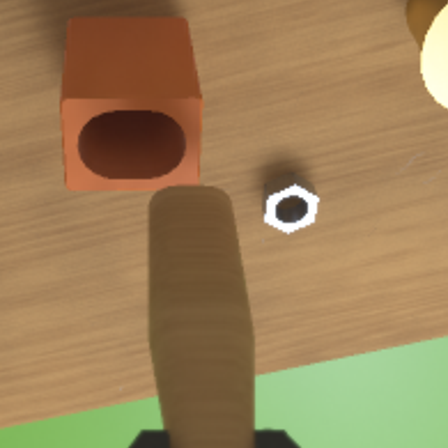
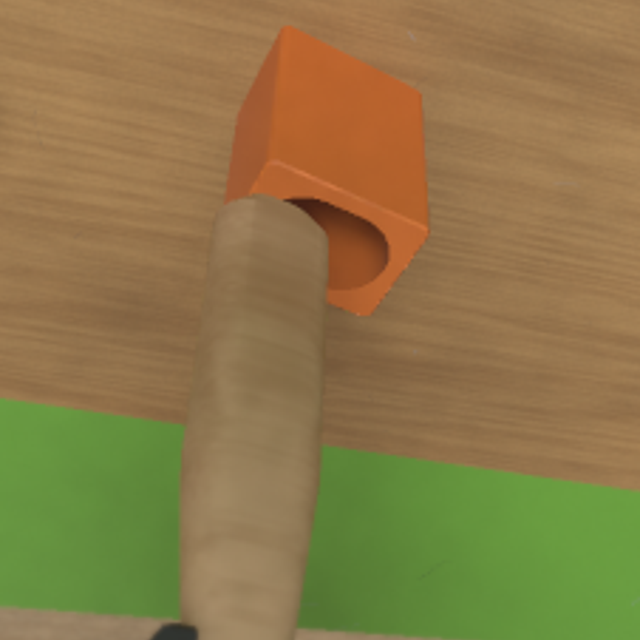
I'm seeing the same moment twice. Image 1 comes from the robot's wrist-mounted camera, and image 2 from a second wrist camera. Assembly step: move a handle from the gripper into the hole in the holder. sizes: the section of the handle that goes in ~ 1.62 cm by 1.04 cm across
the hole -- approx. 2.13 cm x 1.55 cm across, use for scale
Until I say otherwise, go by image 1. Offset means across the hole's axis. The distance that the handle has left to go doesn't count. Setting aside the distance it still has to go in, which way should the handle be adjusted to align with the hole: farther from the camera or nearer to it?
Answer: Nearer
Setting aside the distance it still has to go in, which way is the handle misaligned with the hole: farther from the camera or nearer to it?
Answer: Farther
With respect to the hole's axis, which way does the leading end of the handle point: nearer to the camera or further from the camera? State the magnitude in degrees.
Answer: further, 4°
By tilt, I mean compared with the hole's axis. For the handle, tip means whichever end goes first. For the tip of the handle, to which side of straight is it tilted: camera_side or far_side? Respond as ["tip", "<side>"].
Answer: ["tip", "far_side"]
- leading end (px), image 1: (189, 199)
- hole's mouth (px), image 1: (132, 146)
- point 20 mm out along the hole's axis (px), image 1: (134, 204)
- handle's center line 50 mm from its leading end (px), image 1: (204, 373)
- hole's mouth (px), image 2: (322, 245)
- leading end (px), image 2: (273, 215)
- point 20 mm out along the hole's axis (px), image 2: (318, 338)
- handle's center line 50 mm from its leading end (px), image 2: (246, 530)
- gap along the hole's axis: 7.7 mm
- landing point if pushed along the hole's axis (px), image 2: (276, 181)
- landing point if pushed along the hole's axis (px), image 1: (186, 177)
